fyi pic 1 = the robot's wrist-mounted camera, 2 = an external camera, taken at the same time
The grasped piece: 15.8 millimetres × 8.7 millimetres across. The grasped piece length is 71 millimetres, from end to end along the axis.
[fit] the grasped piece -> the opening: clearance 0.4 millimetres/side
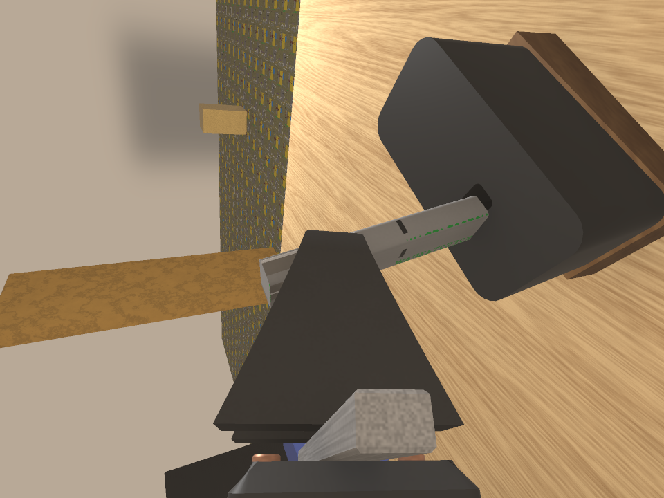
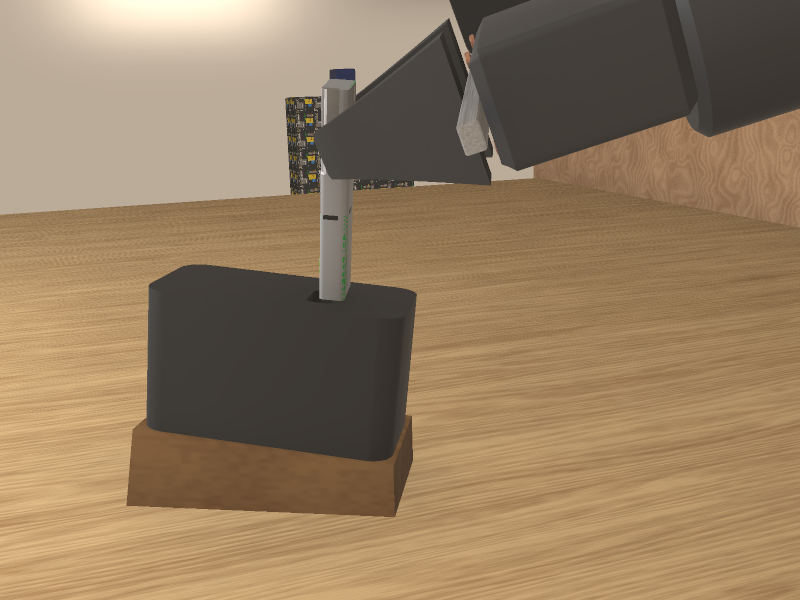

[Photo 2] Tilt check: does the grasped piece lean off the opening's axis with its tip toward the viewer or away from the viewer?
away
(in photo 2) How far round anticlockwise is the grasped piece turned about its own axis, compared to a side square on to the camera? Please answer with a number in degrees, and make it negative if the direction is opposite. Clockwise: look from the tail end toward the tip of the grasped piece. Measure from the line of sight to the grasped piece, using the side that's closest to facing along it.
-10
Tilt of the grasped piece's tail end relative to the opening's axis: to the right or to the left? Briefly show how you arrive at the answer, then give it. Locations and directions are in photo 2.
Tip at (335, 290)
50 mm back along its center line: (338, 149)
If it were straight, that would be at (345, 145)
The difference has a component of 7.3 px to the left
At about 3.06 px/mm, that's 7.3 / 3.06 = 2.4 mm
Its tail end leans asin(2.4 / 50) = 3° that way, so its tip points to the right
So: left
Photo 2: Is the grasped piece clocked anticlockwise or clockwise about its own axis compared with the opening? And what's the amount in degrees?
3° anticlockwise
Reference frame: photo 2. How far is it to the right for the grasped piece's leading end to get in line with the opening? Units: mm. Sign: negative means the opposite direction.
-3.7
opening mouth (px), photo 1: (470, 207)
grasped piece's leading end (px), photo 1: (471, 218)
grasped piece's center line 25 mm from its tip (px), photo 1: (407, 238)
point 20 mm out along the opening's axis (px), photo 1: (427, 217)
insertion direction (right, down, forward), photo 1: [0.86, -0.20, 0.48]
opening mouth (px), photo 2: (324, 296)
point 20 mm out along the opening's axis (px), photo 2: (327, 240)
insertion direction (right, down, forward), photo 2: [-0.09, 0.96, 0.25]
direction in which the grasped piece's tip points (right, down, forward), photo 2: [-0.05, 0.91, 0.42]
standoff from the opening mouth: 2.6 mm
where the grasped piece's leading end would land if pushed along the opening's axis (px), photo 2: (334, 298)
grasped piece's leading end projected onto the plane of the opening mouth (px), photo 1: (476, 217)
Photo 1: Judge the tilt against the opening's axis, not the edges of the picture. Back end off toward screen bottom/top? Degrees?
Toward screen bottom, 4°
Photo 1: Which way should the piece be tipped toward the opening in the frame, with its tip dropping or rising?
dropping
